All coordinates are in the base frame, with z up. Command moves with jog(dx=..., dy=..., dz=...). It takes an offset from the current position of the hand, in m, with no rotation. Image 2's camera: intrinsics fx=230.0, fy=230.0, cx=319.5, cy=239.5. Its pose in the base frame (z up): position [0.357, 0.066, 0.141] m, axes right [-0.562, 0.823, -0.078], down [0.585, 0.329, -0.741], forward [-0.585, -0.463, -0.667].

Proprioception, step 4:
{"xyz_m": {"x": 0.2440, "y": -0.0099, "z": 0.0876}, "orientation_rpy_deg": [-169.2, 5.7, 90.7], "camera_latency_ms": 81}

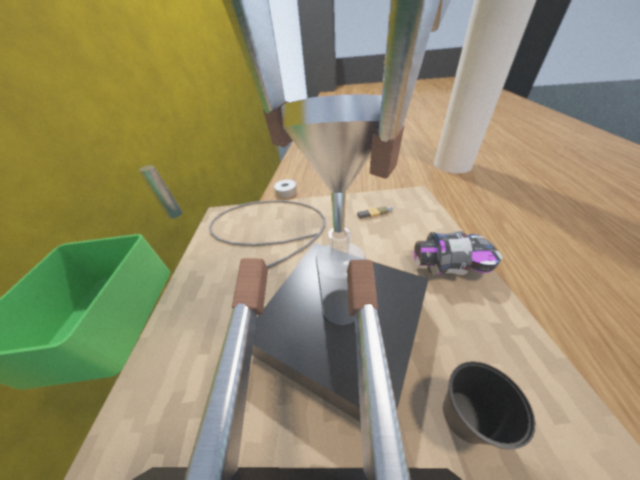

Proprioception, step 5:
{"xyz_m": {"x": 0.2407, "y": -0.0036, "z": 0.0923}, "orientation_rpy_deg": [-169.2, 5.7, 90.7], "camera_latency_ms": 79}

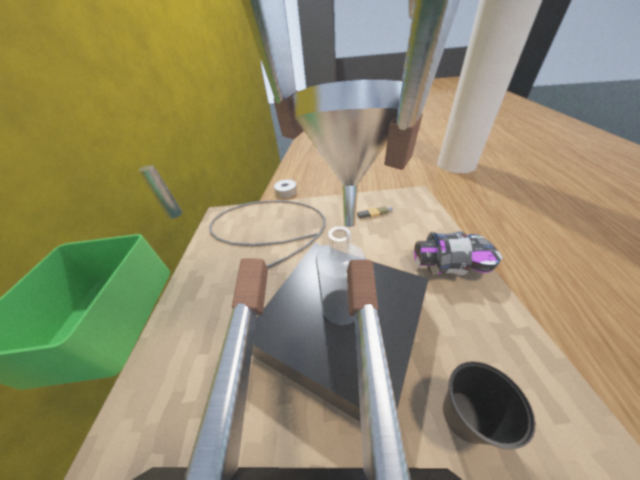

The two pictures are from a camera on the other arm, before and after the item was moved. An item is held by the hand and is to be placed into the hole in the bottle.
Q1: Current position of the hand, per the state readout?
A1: {"x": 0.2407, "y": -0.0036, "z": 0.0923}

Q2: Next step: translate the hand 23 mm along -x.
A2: jog(dx=-0.0230, dy=0.0000, dz=0.0000)

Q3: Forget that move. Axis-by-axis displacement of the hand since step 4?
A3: {"x": -0.0033, "y": 0.0063, "z": 0.0047}
